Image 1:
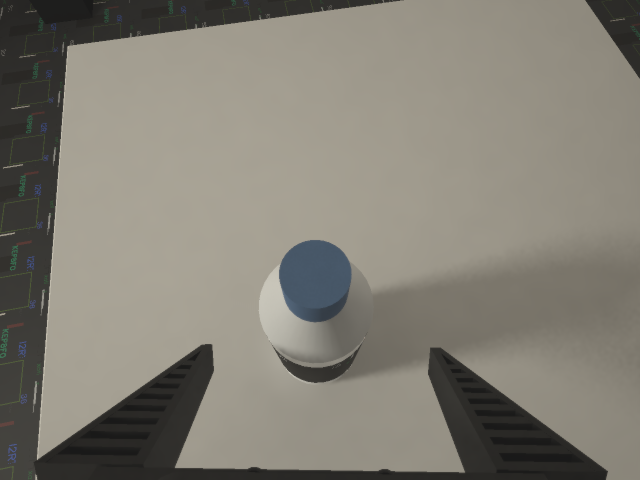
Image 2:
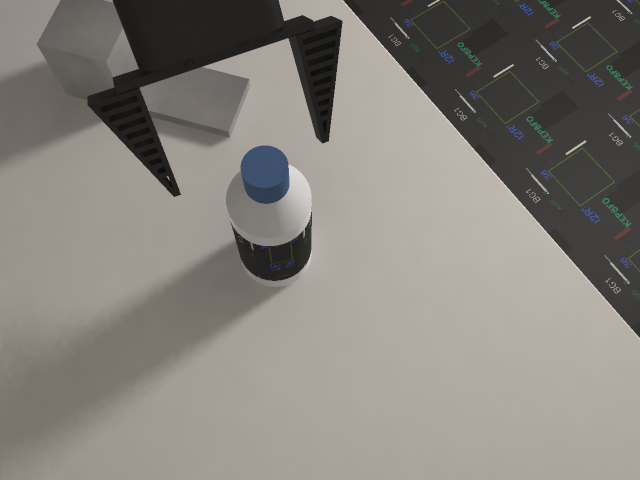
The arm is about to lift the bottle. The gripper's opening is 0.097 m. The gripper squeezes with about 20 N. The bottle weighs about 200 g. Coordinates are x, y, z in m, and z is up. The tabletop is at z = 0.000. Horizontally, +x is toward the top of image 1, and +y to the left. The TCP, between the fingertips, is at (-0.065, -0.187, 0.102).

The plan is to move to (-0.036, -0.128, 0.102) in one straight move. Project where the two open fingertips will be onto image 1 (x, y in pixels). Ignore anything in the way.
(96, 295) and (299, 298)

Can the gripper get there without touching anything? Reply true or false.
false

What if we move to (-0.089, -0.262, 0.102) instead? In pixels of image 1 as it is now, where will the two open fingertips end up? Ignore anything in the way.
(382, 415) and (610, 418)
